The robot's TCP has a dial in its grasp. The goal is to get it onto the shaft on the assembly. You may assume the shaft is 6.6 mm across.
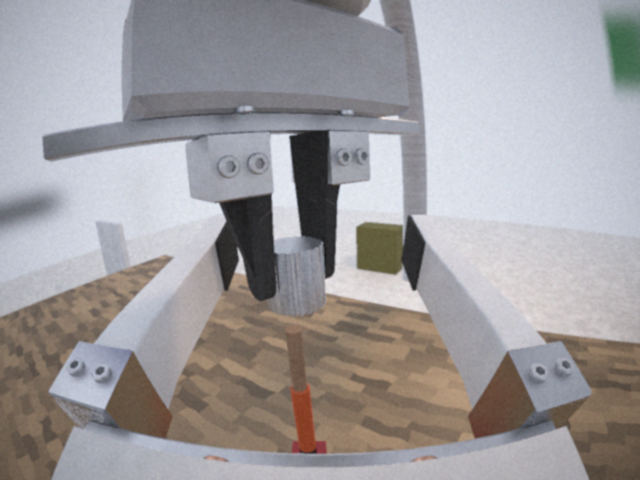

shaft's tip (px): (293, 329)
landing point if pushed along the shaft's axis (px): (301, 344)
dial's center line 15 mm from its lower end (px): (293, 260)
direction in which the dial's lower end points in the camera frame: [0.06, 0.96, 0.28]
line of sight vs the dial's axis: 64 degrees
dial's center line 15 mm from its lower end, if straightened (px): (293, 260)
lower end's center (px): (297, 302)
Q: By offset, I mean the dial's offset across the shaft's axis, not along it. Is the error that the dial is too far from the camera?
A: No
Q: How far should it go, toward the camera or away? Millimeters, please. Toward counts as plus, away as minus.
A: -11 mm
